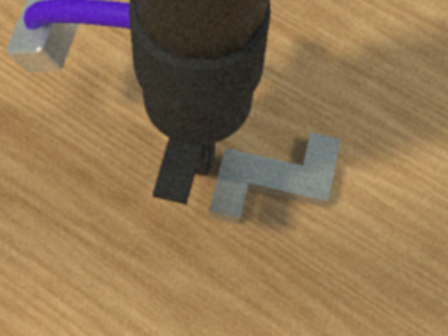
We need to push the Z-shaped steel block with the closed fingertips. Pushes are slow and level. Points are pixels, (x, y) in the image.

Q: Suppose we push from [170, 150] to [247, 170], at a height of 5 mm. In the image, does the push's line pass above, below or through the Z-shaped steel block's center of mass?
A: Through it

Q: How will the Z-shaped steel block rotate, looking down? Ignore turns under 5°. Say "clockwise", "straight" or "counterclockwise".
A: straight
